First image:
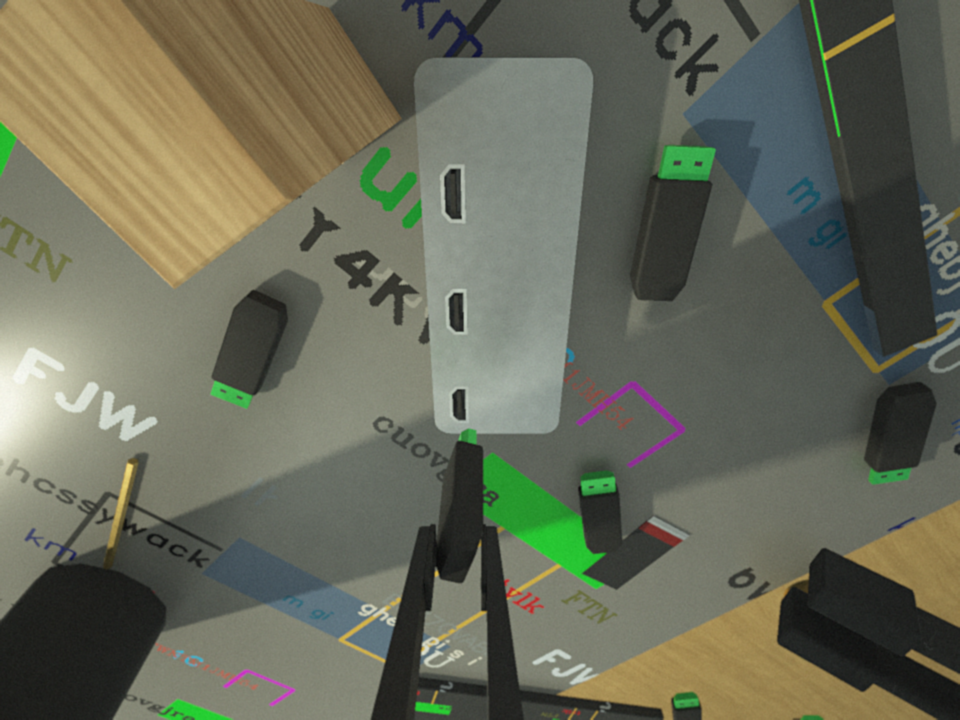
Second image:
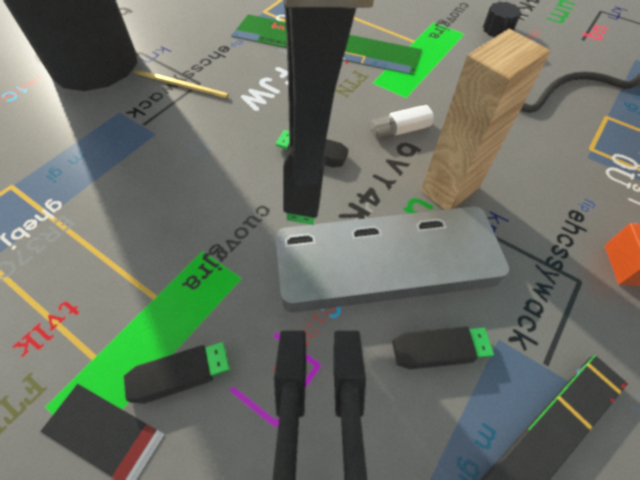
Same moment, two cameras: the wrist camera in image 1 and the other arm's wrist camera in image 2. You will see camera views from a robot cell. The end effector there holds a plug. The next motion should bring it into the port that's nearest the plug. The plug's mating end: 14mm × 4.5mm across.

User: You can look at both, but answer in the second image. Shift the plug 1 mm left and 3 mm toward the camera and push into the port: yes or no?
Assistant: No. That move goes the wrong way. Swing the plug's tail end 4 degrees left, pivoting on its leading end. Roll it 18 degrees counterclockwise, as seen from its tail end. Shift the plug 1 mm left and 3 mm away from the camera. Then push it straight in.
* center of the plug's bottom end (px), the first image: (463, 444)
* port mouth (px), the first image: (459, 404)
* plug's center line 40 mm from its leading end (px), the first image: (458, 541)
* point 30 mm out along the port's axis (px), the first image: (454, 462)
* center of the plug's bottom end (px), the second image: (300, 219)
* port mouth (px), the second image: (299, 239)
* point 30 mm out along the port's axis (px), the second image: (297, 207)
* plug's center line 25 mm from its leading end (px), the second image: (302, 187)
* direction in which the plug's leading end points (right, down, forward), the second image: [-0.08, 0.54, 0.84]
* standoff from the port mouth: 23 mm
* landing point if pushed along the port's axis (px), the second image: (302, 243)
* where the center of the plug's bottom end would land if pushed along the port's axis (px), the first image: (466, 403)

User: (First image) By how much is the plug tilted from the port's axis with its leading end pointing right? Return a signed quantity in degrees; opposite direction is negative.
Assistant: 0
